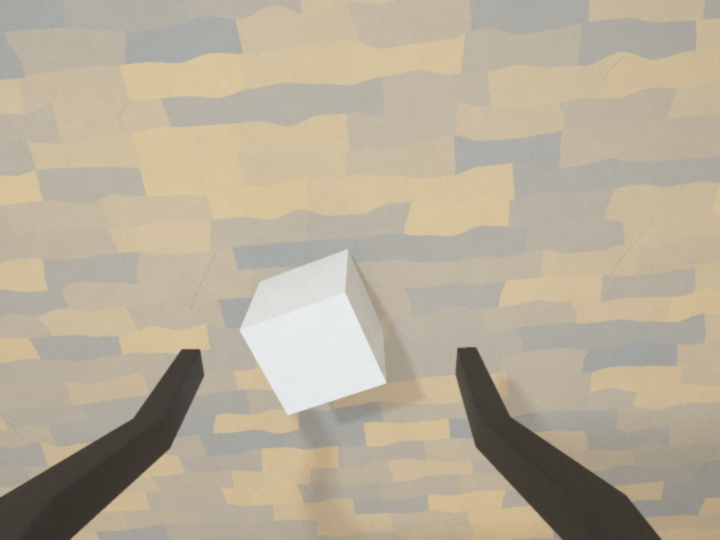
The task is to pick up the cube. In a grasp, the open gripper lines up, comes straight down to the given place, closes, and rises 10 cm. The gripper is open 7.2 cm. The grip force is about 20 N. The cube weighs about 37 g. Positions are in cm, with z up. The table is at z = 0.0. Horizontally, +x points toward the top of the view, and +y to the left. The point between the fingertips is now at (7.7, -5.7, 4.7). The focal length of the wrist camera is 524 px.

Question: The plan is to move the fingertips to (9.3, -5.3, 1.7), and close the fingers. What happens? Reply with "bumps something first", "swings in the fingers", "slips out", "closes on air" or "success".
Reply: slips out

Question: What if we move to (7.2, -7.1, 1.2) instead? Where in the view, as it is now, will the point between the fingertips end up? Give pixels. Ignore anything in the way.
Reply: (374, 318)

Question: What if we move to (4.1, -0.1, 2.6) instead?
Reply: (173, 414)

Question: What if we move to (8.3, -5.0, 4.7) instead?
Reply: (305, 341)

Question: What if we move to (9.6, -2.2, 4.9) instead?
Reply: (193, 306)

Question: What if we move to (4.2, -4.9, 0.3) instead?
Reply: (316, 373)
